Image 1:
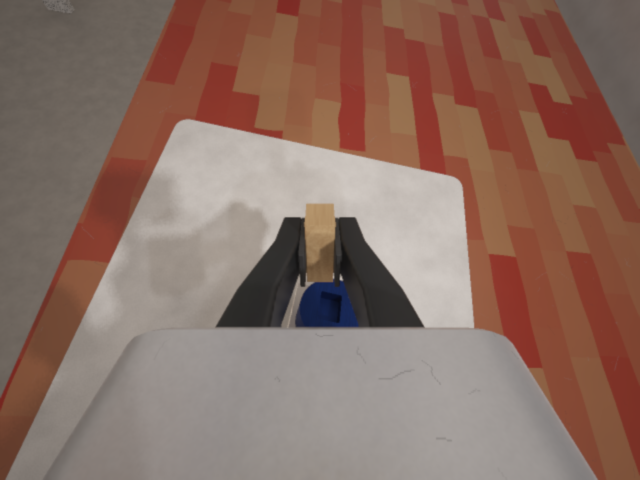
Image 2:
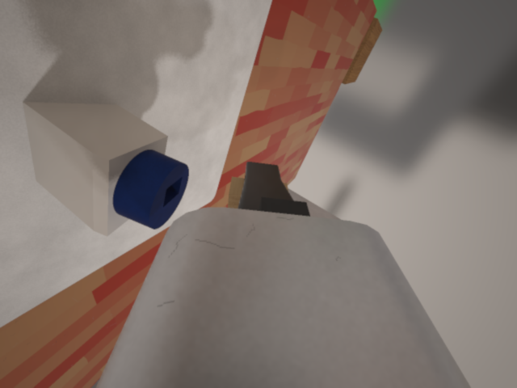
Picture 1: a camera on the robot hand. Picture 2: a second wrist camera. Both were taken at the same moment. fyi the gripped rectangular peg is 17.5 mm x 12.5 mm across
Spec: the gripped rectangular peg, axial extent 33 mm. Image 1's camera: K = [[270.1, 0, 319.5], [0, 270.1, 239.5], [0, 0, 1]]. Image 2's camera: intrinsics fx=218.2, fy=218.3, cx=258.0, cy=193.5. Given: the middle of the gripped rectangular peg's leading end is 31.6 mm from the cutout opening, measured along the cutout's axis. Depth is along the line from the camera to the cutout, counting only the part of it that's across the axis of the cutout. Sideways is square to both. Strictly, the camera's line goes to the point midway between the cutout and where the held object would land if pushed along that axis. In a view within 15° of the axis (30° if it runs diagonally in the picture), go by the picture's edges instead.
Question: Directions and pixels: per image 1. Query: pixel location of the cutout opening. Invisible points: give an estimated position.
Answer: (330, 306)
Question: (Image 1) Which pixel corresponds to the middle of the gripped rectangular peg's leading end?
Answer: (320, 269)
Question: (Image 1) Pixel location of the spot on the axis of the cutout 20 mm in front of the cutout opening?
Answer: (338, 290)
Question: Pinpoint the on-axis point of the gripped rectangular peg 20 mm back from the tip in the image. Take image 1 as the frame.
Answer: (320, 237)
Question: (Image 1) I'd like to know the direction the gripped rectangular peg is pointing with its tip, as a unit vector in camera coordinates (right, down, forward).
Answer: [0.00, 0.80, 0.60]
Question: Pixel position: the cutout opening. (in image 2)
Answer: (173, 191)
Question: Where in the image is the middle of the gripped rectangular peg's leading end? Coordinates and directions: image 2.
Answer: (229, 193)
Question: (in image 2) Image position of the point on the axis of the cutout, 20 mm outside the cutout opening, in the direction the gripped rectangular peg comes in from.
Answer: (204, 204)
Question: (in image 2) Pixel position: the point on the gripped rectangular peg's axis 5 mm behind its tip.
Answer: (238, 194)
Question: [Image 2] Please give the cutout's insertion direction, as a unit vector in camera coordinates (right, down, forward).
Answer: [-0.92, -0.40, -0.02]
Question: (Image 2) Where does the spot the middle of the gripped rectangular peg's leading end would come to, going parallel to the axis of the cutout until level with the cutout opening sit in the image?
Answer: (178, 171)
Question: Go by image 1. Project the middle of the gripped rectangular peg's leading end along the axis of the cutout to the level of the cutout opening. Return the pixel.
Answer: (309, 298)
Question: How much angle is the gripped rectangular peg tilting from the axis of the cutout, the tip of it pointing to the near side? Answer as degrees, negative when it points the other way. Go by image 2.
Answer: 2.4
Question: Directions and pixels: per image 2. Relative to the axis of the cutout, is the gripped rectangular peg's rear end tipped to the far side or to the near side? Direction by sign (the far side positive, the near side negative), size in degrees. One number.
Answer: 2.4
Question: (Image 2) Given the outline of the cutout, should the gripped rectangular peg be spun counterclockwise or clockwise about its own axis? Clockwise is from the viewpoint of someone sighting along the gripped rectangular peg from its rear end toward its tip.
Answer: clockwise
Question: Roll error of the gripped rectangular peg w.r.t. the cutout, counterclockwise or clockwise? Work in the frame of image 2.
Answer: counterclockwise
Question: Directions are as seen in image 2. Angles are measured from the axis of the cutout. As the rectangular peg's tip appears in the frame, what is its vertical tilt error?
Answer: Tip tilted down
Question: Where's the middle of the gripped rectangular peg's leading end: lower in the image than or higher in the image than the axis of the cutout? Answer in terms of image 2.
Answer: higher
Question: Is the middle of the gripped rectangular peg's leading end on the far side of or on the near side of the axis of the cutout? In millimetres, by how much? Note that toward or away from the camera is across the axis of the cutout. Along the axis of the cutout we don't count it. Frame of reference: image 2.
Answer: 5.5 mm to the near side
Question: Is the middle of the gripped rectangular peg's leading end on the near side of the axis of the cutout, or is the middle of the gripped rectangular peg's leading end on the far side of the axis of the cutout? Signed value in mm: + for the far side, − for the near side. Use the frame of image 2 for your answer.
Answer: -5.5
